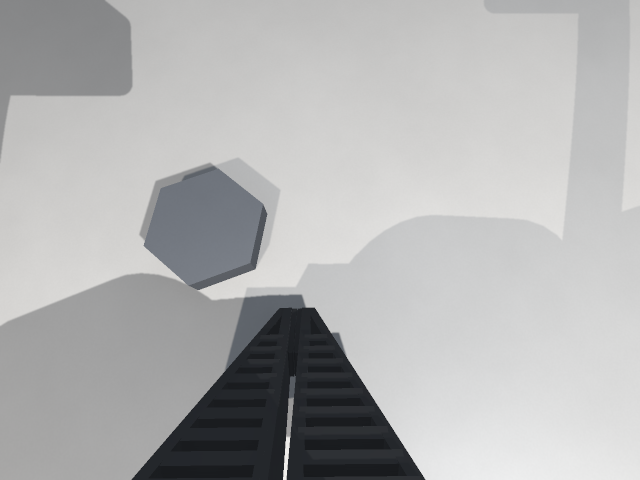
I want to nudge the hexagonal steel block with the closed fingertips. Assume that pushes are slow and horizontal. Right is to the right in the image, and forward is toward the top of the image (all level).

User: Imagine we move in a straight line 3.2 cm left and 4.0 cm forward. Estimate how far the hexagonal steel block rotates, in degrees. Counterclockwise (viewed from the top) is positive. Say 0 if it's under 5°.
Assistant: 15
